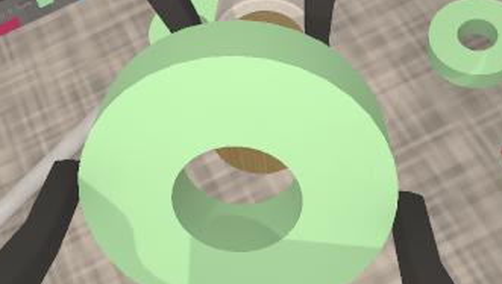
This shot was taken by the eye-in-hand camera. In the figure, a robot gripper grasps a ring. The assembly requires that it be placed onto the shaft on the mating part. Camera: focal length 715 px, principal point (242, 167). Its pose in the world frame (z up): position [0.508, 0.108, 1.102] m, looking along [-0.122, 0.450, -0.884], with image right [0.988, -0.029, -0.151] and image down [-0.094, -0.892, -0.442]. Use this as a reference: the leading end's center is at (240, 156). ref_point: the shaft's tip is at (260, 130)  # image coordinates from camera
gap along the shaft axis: 0.98 cm
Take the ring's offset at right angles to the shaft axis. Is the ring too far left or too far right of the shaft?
left
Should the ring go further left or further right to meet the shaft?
right
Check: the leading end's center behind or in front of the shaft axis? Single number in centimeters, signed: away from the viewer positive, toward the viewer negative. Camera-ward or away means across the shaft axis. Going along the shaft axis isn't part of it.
-0.01
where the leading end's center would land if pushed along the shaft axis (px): (243, 128)
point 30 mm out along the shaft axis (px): (255, 229)
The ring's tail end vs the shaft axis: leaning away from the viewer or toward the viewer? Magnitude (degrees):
0.0°
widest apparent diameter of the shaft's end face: 105 px
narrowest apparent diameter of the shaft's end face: 90 px
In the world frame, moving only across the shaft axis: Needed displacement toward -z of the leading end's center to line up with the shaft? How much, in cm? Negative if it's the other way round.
0.06
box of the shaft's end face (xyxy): [208, 83, 313, 173]
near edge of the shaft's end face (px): (264, 83)
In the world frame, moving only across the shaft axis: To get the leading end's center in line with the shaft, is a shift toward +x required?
yes
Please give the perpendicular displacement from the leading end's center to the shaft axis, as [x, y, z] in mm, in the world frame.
[3.2, -0.4, -0.6]
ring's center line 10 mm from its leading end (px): (238, 189)
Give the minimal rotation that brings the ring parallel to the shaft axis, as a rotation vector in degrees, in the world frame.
[0, 0, 0]
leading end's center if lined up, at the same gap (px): (259, 158)
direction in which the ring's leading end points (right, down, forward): [0.05, -0.56, 0.83]
